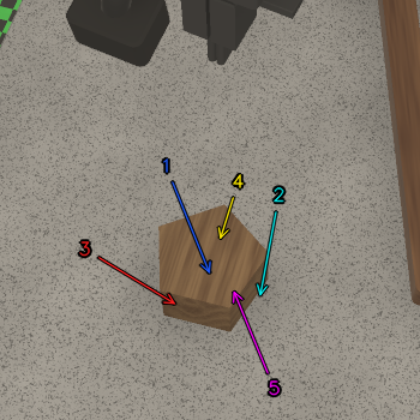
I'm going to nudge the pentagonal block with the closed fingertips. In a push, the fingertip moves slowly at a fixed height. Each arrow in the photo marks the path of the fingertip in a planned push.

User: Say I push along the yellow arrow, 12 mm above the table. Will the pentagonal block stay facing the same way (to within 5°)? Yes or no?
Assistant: Yes
